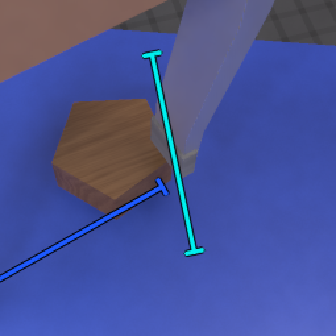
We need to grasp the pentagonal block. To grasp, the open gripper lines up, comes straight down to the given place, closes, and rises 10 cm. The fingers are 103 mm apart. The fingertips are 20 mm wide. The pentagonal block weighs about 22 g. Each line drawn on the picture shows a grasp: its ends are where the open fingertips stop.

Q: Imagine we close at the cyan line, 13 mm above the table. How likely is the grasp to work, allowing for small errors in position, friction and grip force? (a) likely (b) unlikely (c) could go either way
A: a
